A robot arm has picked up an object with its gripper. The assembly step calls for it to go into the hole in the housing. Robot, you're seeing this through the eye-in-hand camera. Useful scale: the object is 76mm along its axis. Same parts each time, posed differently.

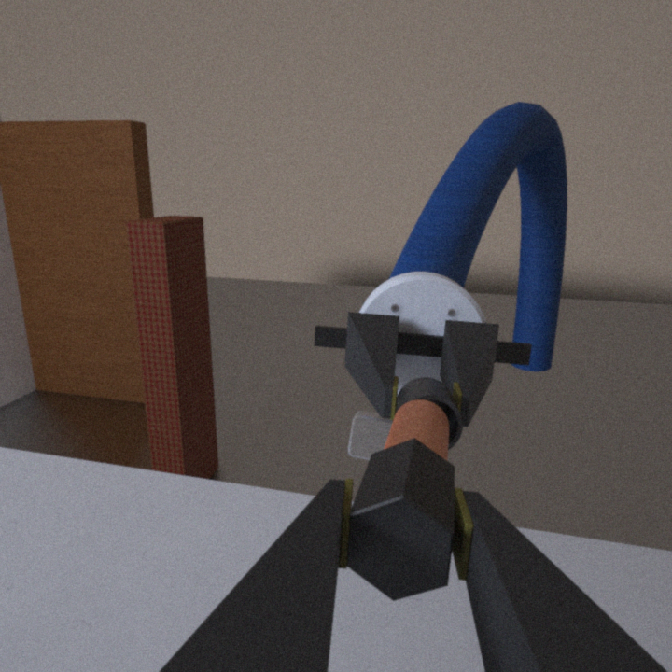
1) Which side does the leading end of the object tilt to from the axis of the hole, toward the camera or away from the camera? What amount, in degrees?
3° away

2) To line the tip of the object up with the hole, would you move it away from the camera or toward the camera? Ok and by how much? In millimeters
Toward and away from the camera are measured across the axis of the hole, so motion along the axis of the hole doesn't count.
3.1 mm away
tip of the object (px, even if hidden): [421, 424]
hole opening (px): [430, 425]
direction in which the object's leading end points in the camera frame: [0.22, -0.20, 0.95]

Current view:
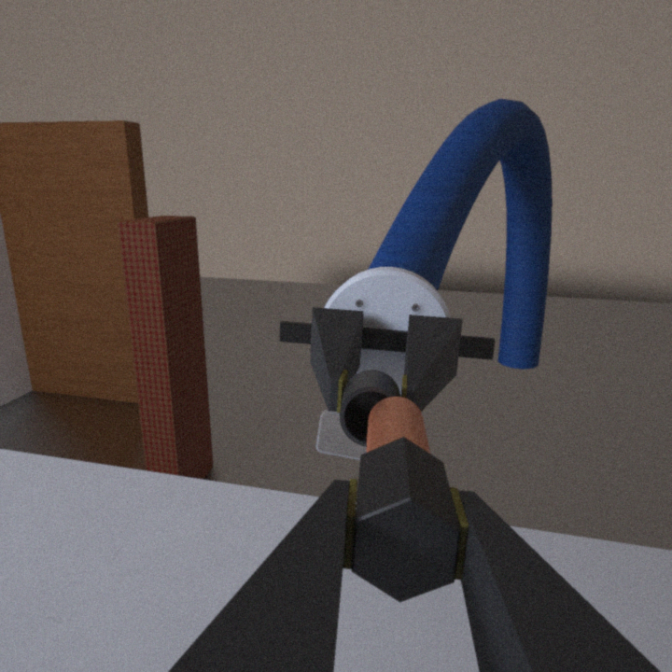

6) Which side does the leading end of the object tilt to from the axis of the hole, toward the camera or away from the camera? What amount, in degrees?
1° toward

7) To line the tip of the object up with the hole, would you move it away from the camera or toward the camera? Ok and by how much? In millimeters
0.6 mm toward
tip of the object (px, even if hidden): [395, 420]
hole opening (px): [371, 417]
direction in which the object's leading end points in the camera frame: [0.09, -0.22, 0.97]

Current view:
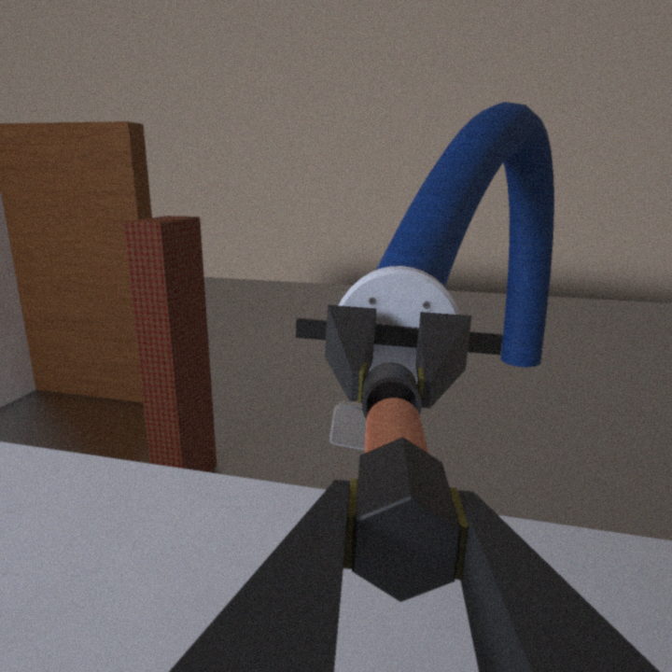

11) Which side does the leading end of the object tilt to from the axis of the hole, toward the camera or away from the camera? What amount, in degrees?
0°

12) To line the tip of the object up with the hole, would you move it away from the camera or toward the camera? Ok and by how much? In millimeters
0.0 mm
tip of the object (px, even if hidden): [393, 421]
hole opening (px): [391, 405]
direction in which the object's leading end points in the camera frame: [0.07, -0.21, 0.98]

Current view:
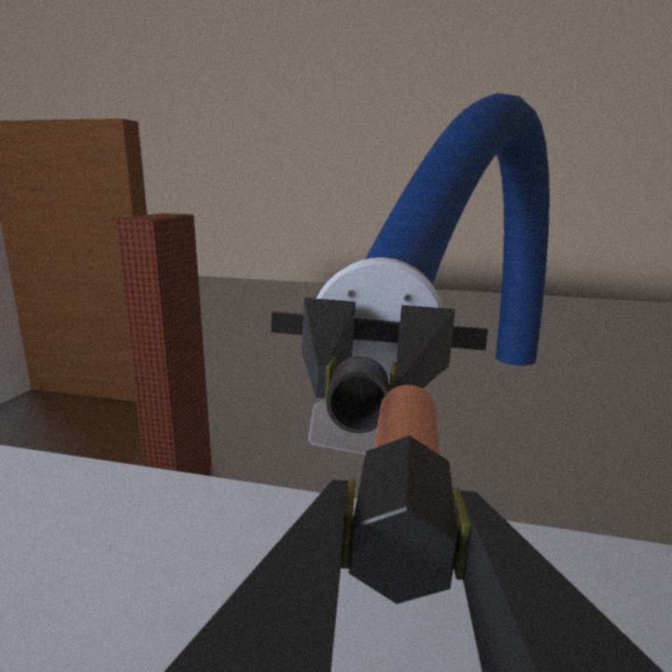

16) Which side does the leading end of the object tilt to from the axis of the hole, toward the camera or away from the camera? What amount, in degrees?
5° toward

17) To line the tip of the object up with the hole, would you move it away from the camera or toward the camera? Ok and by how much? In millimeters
2.2 mm toward
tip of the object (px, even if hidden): [408, 408]
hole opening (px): [358, 403]
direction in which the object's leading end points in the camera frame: [0.15, -0.30, 0.94]

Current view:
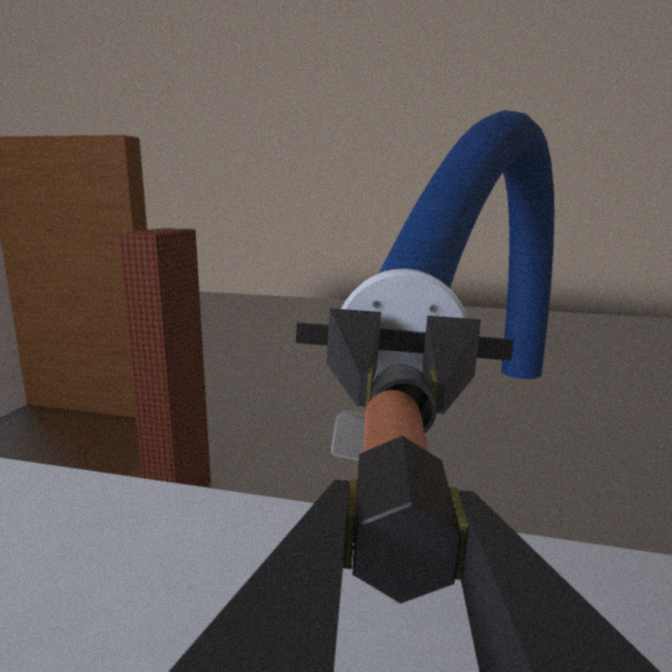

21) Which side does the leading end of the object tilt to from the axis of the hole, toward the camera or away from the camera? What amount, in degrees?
5° toward

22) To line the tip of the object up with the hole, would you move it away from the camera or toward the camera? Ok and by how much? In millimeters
0.2 mm toward
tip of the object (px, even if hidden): [392, 413]
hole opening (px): [404, 410]
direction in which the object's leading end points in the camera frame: [0.07, -0.26, 0.96]

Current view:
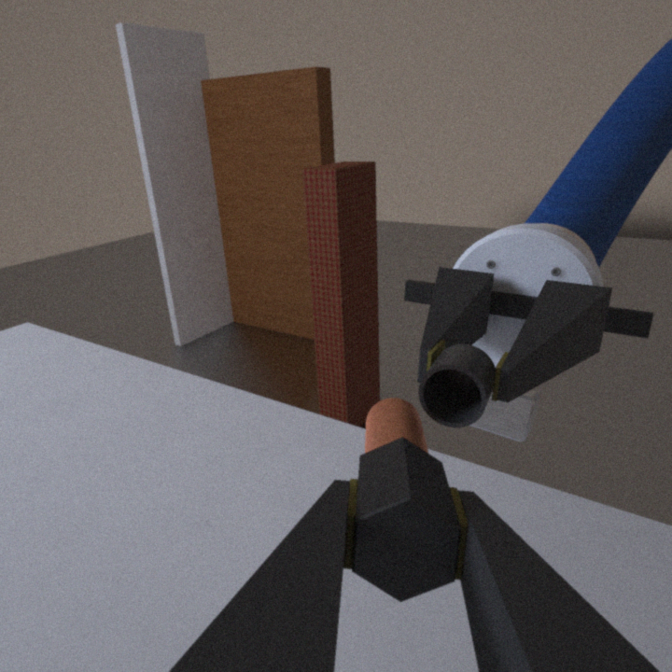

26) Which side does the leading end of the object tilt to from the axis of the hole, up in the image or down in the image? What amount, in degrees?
6° down

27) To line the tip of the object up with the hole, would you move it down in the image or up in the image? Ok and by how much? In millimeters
12.5 mm up
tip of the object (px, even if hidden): [393, 421]
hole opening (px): [451, 396]
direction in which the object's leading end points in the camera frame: [0.07, -0.21, 0.98]

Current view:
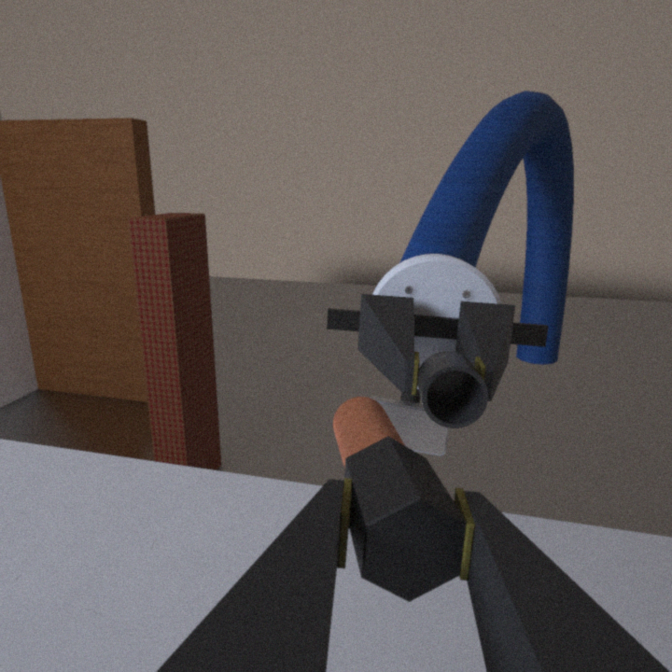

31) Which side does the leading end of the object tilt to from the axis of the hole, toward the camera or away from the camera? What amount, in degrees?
3° toward

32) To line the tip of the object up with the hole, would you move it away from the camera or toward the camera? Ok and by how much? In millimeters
1.8 mm toward
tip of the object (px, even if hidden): [359, 420]
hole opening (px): [455, 397]
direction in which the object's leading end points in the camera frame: [-0.12, -0.22, 0.97]

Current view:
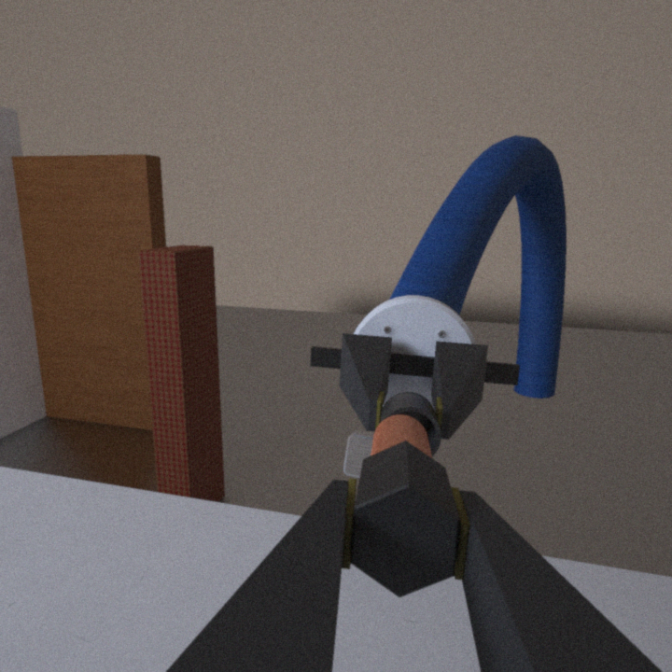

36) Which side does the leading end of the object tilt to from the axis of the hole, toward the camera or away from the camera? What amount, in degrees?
4° away

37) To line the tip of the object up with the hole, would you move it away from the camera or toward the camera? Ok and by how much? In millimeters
3.5 mm away
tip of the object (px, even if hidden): [400, 439]
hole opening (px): [410, 436]
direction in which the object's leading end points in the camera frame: [0.11, -0.09, 0.99]
